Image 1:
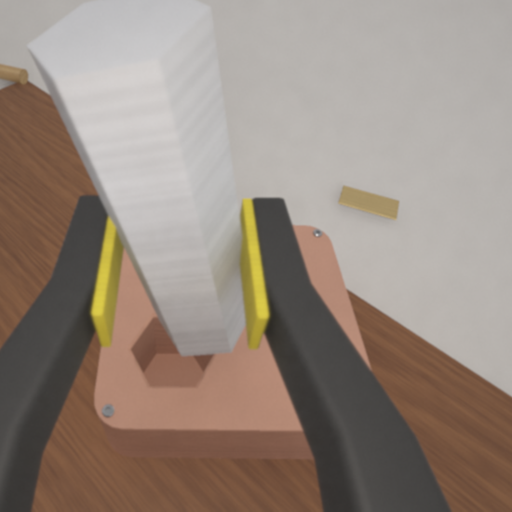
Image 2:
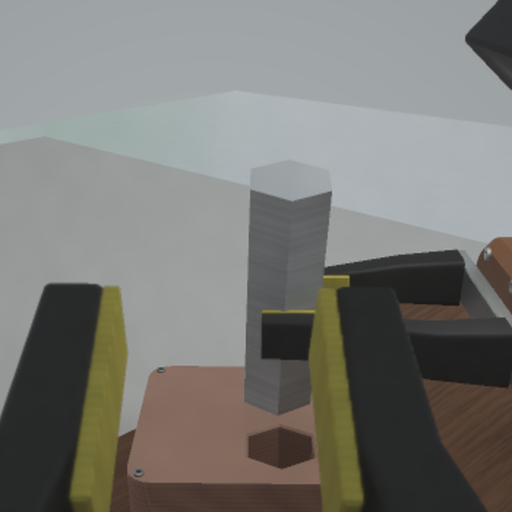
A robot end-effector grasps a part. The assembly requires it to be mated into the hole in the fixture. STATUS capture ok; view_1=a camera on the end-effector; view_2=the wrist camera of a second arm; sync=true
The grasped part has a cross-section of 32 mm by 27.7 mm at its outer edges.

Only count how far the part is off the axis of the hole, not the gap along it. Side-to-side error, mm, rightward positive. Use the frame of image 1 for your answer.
10.7 mm
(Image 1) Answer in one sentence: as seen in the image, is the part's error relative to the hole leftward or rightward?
Its error is rightward.
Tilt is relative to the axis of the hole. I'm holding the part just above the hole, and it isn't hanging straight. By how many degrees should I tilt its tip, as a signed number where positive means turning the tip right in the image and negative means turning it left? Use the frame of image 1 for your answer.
-12°
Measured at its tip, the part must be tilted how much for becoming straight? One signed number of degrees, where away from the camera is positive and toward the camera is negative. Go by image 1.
-2°
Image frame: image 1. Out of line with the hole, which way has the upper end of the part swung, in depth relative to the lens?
Toward the lens
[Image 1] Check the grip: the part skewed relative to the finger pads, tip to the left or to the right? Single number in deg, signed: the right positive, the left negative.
12
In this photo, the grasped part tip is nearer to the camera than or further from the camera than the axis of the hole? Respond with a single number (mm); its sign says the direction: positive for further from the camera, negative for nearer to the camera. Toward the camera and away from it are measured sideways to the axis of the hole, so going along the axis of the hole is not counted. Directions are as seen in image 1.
2.2
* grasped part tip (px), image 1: (204, 315)
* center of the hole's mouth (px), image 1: (173, 348)
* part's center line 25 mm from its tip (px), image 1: (192, 274)
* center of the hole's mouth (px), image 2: (280, 445)
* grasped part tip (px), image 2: (276, 390)
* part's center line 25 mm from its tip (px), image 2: (279, 344)
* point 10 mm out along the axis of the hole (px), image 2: (280, 425)
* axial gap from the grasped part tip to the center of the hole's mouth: 20.9 mm
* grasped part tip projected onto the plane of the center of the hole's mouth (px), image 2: (275, 431)
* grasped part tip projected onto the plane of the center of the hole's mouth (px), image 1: (202, 344)
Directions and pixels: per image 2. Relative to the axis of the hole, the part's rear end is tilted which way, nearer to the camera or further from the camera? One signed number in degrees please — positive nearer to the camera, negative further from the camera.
12
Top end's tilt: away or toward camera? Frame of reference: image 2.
toward
